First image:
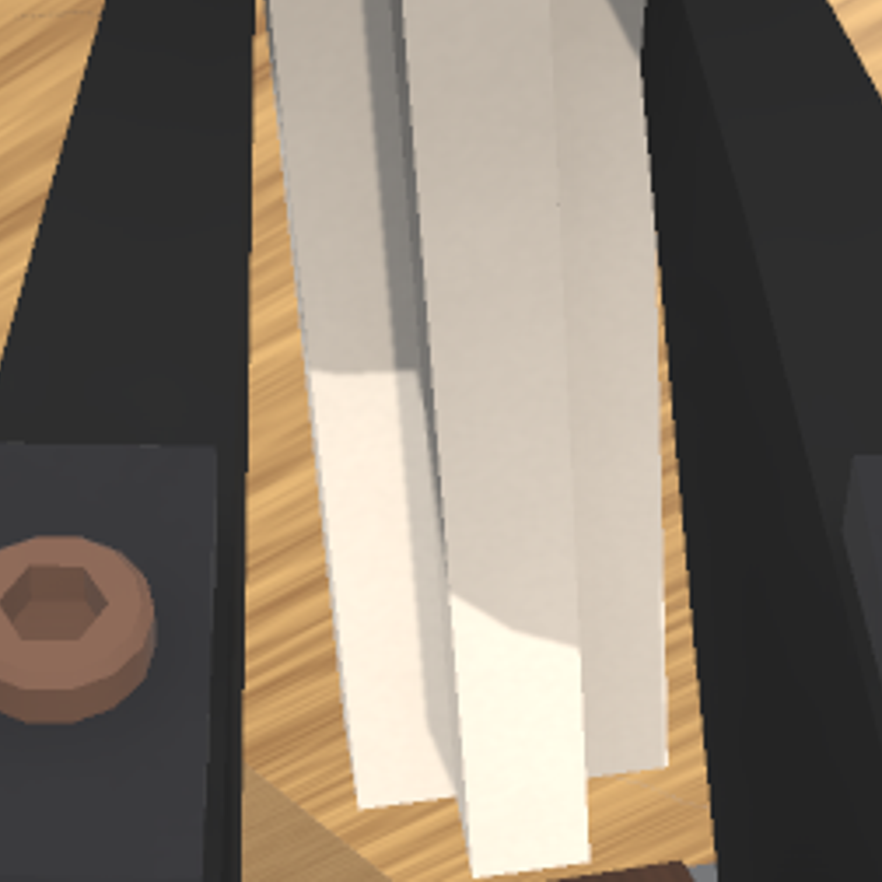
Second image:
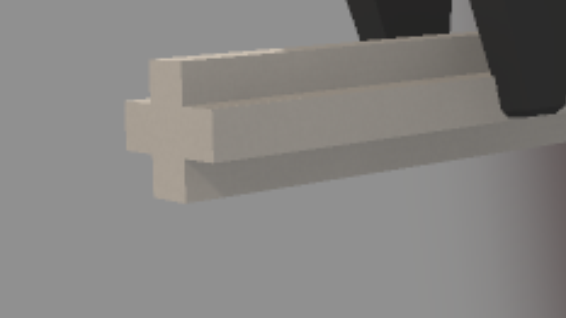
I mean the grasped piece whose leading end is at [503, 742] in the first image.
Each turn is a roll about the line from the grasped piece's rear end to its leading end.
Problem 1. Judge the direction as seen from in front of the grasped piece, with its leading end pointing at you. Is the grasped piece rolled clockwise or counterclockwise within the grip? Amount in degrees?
clockwise, 6.7°
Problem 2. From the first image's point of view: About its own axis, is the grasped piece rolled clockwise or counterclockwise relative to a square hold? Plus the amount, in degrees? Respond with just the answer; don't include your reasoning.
counterclockwise, 6.7°
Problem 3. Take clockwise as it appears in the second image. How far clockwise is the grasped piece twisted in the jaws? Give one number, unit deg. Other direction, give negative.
6.7
